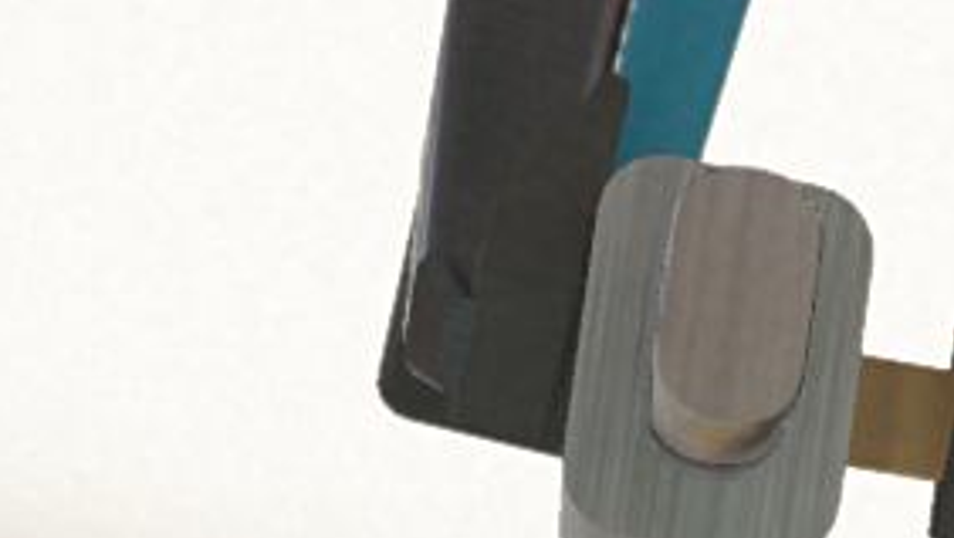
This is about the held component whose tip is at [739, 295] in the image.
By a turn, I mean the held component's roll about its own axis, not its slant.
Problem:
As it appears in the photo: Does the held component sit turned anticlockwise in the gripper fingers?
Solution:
yes
